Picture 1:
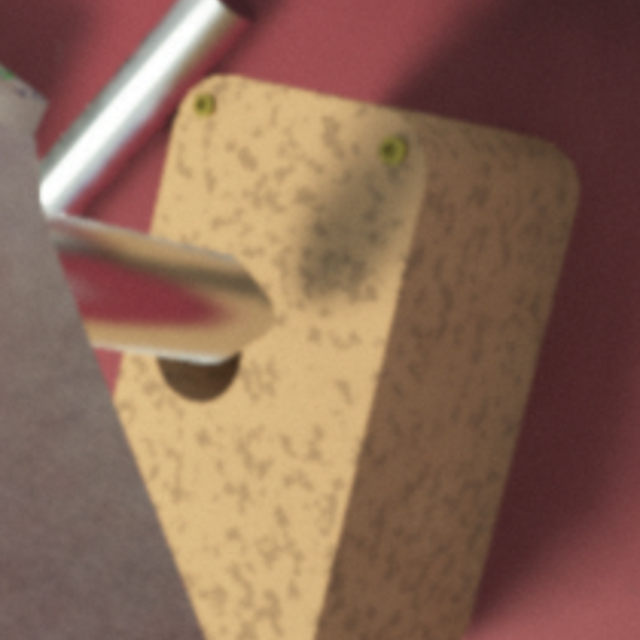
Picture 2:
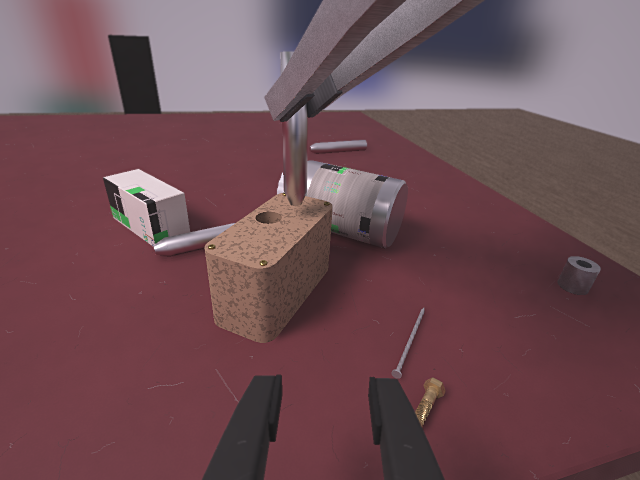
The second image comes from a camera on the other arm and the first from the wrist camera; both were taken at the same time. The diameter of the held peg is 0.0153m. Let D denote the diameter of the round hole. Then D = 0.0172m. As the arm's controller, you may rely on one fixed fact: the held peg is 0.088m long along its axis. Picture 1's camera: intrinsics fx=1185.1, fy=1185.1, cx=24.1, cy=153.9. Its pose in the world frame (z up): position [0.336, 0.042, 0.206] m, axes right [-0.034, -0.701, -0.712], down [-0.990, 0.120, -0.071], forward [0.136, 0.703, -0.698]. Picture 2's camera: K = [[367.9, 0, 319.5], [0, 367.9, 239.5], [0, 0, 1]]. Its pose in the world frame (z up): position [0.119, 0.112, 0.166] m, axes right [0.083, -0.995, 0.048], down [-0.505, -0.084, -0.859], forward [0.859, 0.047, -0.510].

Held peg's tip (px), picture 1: (253, 314)
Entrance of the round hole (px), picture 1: (196, 347)
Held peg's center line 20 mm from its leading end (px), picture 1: (159, 296)
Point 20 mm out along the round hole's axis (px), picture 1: (112, 353)
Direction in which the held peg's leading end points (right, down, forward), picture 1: [0.74, 0.20, 0.64]
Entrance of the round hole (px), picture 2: (268, 217)
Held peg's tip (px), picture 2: (295, 204)
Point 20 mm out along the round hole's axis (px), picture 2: (268, 189)
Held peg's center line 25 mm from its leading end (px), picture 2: (295, 165)
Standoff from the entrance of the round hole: 8.7 mm
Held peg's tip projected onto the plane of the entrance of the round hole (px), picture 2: (295, 216)
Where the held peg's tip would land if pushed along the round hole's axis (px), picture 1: (287, 313)
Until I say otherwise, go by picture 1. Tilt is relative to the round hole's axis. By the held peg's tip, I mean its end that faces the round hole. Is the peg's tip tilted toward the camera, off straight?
Yes.
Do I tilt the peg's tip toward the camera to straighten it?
No.
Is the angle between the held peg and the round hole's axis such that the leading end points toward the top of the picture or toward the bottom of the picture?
Down
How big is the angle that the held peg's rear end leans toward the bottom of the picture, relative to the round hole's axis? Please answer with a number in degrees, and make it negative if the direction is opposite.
-8.1
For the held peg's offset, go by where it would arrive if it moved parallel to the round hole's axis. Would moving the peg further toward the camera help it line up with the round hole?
No
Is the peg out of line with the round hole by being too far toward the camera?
Yes
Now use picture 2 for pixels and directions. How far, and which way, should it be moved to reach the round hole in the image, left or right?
17.6 mm left
